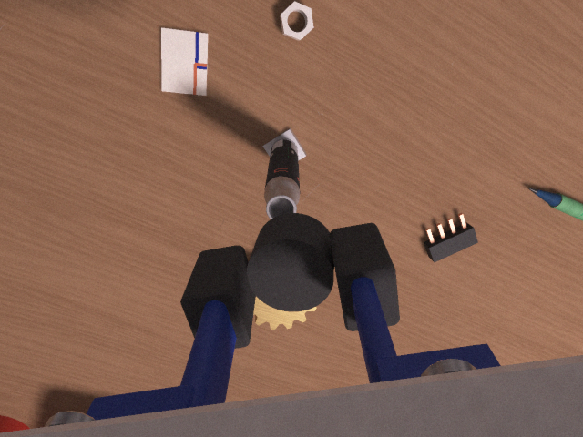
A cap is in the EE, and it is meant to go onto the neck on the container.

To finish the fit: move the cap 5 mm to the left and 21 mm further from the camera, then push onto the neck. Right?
Not yet. Swing the cap's back end 6° to the right, pivoting on its leading end. Then make that move, and push it straight on.
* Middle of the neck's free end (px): (281,209)
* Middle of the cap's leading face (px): (295,247)
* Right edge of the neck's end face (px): (296,210)
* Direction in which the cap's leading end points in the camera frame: [0.10, -0.45, 0.89]
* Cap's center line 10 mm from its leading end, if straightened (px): (295,270)
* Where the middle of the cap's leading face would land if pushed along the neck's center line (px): (293,160)
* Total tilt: 6°
